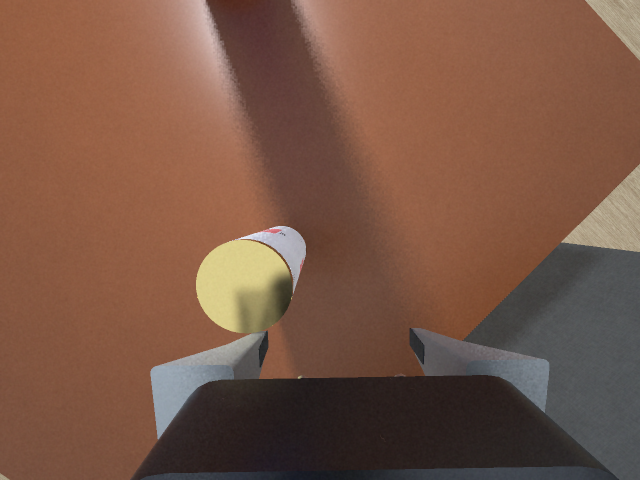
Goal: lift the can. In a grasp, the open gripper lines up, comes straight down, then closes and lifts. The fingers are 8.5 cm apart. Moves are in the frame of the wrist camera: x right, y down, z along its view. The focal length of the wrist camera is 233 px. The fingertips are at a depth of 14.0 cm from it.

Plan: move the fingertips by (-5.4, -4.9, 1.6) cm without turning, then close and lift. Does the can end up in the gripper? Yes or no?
Yes
